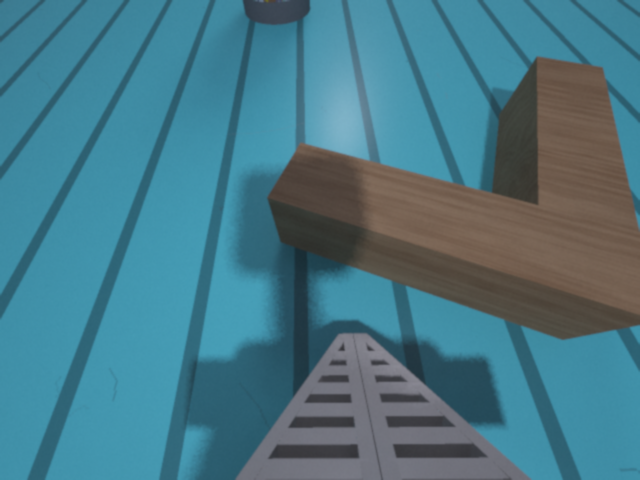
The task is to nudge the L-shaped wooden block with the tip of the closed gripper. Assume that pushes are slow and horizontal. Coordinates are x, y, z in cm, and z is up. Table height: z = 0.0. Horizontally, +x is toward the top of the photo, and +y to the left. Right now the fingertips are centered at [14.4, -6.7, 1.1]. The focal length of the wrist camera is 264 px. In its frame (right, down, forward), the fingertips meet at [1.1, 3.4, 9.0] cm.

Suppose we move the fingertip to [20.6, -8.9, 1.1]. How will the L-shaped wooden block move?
It slides, and turns clockwise by about 20° (seen from above).
